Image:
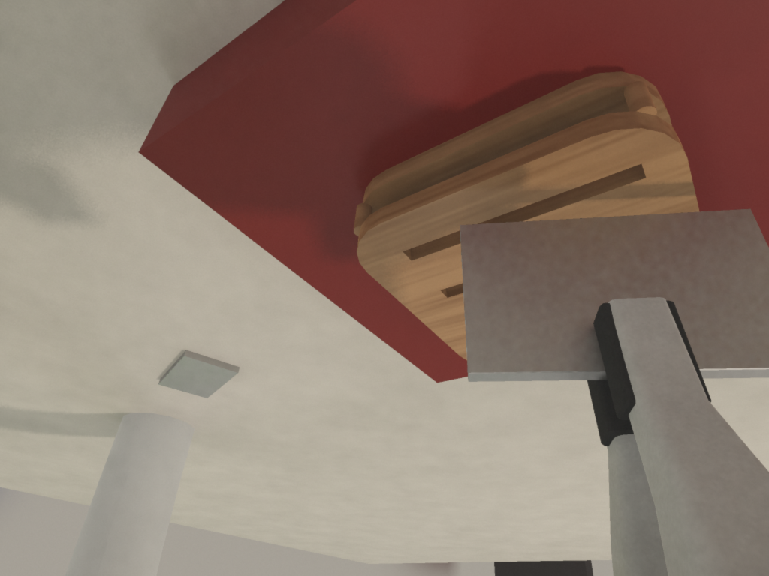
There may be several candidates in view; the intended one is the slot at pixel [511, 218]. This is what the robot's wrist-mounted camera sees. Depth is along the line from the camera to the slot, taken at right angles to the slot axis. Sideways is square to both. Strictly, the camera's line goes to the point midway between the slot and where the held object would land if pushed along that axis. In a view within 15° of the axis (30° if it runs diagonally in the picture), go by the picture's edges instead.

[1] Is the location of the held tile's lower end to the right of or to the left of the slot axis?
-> Right
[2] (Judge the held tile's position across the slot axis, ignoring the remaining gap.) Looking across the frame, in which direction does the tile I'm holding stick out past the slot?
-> To the right.
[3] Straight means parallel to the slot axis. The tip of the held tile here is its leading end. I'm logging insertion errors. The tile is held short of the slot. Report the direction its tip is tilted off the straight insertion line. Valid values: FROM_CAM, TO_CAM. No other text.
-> TO_CAM
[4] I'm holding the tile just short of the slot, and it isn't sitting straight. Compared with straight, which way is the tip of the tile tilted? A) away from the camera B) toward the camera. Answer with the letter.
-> B
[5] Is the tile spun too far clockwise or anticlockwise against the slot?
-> clockwise
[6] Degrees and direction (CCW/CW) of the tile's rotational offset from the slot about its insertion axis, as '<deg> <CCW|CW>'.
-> 26 CW
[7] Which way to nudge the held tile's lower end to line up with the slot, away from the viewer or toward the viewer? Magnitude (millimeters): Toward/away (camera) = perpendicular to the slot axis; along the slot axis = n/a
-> 3 mm away
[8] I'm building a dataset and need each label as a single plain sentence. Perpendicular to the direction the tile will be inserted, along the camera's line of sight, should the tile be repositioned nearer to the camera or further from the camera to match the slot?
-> It should be repositioned further from the camera.
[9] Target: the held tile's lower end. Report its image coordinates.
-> (597, 223)
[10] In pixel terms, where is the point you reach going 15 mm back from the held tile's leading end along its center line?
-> (610, 274)
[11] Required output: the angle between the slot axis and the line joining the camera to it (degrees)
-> 48
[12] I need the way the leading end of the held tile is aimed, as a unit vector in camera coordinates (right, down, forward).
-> [0.04, -0.84, 0.54]
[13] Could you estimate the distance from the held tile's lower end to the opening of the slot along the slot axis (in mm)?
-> 9
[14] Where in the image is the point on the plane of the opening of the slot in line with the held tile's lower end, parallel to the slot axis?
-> (590, 195)
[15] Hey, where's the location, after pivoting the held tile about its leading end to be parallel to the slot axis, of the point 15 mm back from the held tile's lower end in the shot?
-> (609, 272)
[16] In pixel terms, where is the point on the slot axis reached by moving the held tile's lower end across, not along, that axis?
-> (514, 245)
